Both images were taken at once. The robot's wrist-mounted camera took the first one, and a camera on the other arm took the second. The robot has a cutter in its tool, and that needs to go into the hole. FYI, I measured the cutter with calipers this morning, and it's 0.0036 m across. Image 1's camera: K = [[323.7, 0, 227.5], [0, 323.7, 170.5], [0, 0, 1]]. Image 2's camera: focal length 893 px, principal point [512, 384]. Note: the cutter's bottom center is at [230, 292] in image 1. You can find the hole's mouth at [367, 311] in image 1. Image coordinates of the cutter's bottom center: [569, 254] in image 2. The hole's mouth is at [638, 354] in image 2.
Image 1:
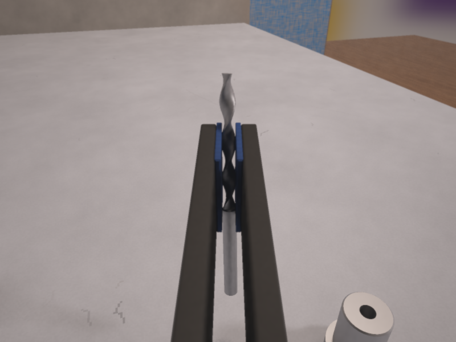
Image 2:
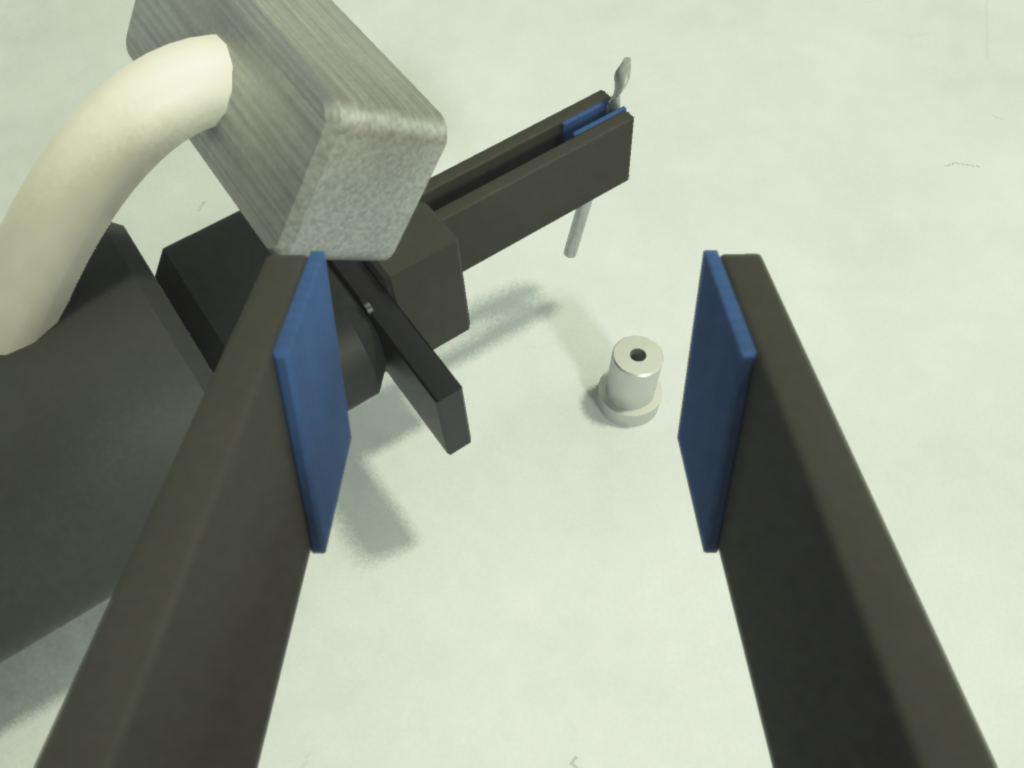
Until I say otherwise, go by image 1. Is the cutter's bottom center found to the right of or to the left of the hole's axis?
Left
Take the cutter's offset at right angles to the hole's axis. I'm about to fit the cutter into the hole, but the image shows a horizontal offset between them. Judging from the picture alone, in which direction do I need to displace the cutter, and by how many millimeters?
Right, 35.7 mm.
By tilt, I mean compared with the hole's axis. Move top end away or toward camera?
toward
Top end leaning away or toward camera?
away
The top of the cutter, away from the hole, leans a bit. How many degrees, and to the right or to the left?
4° to the left
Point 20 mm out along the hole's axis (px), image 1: [387, 258]
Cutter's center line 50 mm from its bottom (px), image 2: [617, 89]
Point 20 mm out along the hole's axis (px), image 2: [649, 304]
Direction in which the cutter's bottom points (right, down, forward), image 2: [-0.18, 0.66, 0.73]
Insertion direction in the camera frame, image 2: [-0.02, 0.57, 0.82]
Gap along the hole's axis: 1.8 mm
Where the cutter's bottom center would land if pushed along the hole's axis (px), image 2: [569, 259]
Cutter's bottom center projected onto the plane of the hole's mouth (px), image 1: [230, 296]
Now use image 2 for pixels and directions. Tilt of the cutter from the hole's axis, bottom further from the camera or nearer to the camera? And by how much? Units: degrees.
Nearer, 9°
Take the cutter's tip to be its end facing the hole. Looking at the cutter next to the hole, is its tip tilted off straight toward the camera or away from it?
Its tip is tilted off toward the camera.
